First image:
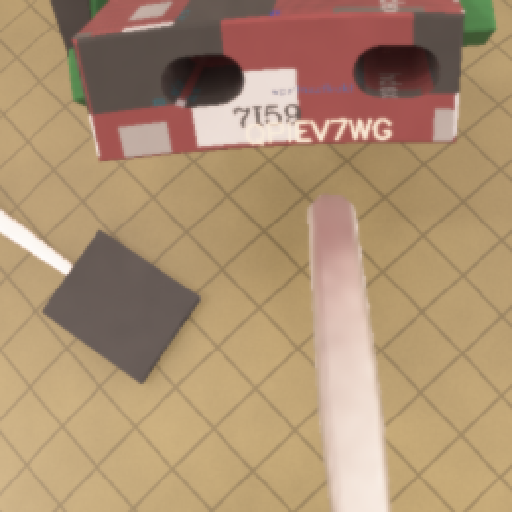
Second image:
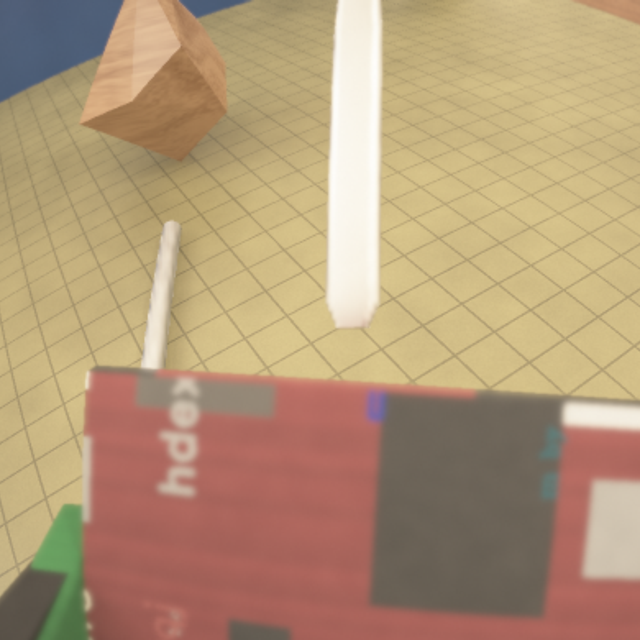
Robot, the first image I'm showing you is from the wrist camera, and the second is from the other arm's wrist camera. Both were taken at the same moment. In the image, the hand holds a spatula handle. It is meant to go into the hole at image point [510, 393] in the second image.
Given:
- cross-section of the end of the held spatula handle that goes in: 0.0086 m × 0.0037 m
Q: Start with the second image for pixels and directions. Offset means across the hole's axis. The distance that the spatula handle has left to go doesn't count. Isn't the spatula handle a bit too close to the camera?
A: No
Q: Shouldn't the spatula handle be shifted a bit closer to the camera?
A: Yes
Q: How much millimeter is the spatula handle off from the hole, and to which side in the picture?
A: 21.0 mm to the left
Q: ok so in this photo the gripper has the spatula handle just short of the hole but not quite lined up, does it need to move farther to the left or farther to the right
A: farther to the right
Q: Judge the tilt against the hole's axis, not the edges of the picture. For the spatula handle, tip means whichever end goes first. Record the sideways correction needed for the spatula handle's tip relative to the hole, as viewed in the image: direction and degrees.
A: Left, 4°
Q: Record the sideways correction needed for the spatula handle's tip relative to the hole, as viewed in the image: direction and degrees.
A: Left, 4°
